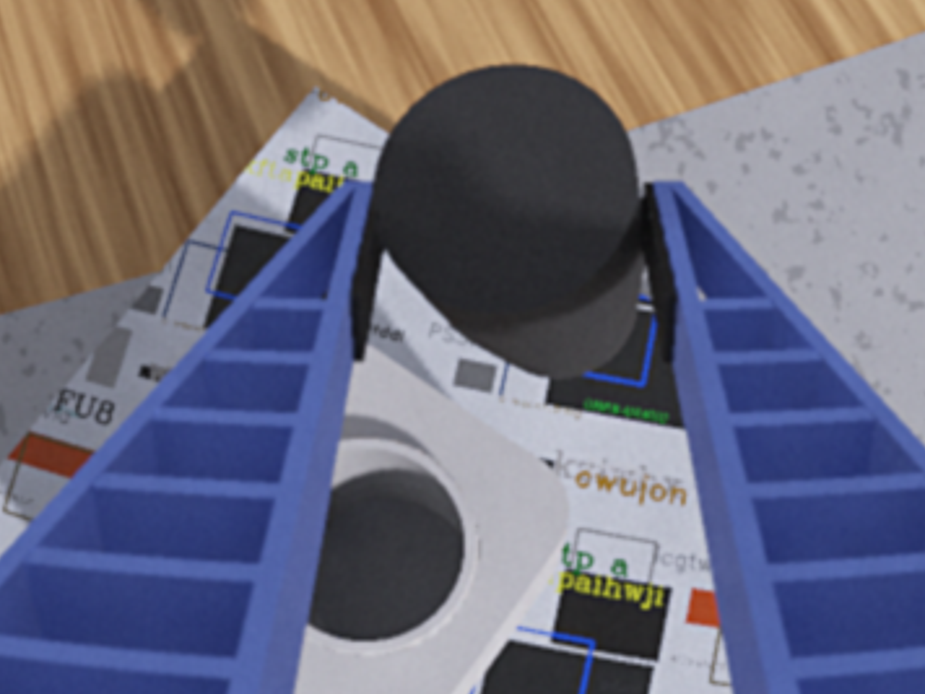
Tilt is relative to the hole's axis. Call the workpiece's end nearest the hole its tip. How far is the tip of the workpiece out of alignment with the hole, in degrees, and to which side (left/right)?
9.7 degrees, right

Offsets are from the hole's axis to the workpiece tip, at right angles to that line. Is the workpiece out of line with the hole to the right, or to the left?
right

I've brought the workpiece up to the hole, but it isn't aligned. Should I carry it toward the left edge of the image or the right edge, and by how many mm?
The left edge, 27.0 mm

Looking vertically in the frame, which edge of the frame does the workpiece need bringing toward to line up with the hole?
The bottom edge

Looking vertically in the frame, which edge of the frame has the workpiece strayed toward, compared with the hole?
The top edge
